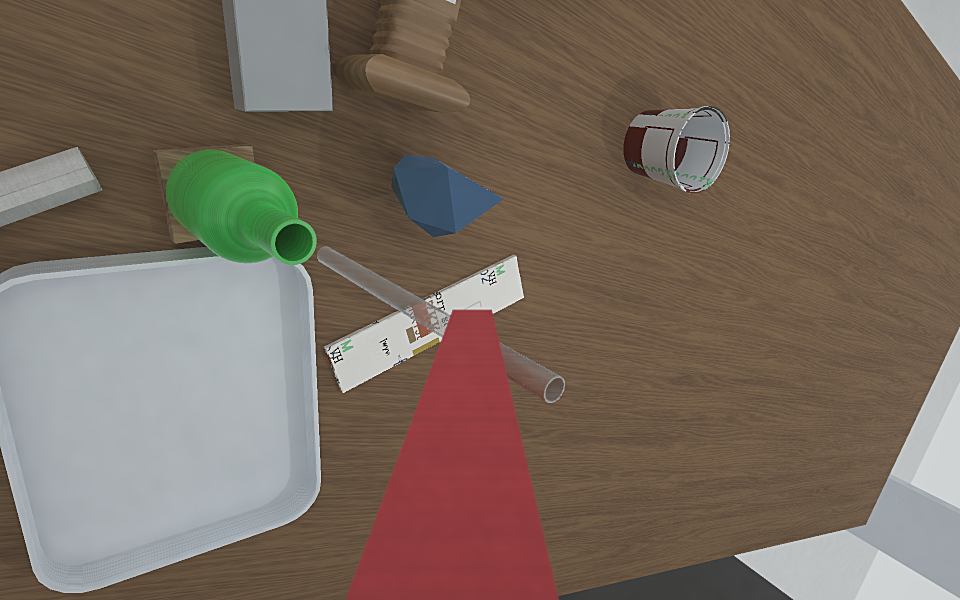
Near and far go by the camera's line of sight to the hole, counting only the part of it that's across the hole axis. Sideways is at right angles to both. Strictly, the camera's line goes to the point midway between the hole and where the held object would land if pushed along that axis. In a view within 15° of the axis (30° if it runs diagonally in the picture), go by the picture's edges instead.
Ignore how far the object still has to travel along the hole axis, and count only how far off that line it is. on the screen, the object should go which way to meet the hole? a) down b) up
a
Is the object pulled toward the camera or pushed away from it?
pulled
